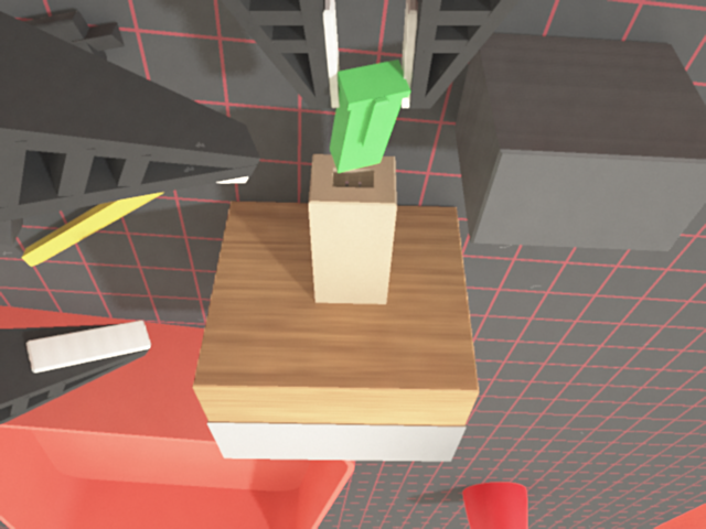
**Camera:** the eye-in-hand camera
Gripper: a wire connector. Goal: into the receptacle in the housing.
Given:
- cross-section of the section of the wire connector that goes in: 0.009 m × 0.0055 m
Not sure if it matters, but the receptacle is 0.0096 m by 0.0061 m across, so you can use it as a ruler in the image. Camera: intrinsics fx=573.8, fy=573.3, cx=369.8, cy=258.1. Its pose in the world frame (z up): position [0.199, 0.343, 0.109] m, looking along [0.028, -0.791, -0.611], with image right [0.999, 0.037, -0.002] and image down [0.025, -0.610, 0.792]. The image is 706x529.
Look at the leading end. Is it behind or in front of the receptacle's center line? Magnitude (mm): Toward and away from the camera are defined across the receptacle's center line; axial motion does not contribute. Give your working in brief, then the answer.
Leading end at (354, 156), receptacle at (353, 178)
Gap along the axis ≈ 12.9 mm
Pushed straight in, it lands at (353, 200)
Its miss has a component of 22.3 px toward the viewer
Scale that way ≈ 3.19 px/mm
Offset = 22.3 / 3.19 = 7.0 mm
Answer: 7.0 mm in front
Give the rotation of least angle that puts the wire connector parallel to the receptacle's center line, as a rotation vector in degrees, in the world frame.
[-20, 0, 7]
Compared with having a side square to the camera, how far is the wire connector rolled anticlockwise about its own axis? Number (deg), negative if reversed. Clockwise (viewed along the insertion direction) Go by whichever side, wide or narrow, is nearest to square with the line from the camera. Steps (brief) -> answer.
Across its leading end, its midline runs from (333, 161) to (375, 151)
Square to the camera, that would run from (333, 150) to (376, 162)
So it's rolled about 31° anticlockwise
Answer: 31
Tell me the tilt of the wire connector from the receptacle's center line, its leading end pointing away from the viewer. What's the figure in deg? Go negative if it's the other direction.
20
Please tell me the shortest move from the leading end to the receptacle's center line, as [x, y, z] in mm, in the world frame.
[-0.2, 0.0, -7.0]
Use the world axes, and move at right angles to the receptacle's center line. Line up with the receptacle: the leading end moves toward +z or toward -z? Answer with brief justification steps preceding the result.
Move to the right ≈ -0.1 mm, along [1.00, 0.00, -0.01]
Move away from the viewer ≈ 7.0 mm, along [-0.01, 0.00, -1.00]
z: -0.1 × -0.01 + 7.0 × -1.0 = -7.0 mm
Answer: -z
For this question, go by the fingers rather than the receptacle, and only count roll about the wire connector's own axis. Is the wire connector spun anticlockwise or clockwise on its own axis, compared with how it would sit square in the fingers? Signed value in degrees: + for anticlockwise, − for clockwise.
19
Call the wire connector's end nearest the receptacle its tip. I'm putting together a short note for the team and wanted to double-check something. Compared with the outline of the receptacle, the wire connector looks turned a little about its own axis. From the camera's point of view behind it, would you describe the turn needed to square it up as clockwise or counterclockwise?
Clockwise
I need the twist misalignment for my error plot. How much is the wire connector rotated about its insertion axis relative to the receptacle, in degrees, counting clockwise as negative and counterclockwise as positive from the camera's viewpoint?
21°
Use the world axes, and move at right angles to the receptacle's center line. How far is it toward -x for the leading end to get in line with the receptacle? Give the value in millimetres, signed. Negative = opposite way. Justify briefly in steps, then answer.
Move to the right ≈ -0.1 mm, along [1.00, 0.00, -0.01]
Move away from the viewer ≈ 7.0 mm, along [-0.01, 0.00, -1.00]
x: -0.1 × 1.0 + 7.0 × -0.01 = -0.2 mm
Answer: 0.2
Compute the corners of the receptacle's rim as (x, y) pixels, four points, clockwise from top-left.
(333, 168), (374, 169), (374, 188), (332, 186)
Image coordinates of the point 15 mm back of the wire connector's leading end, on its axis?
(364, 117)
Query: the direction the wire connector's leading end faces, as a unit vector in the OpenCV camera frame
[-0.15, 0.29, 0.94]
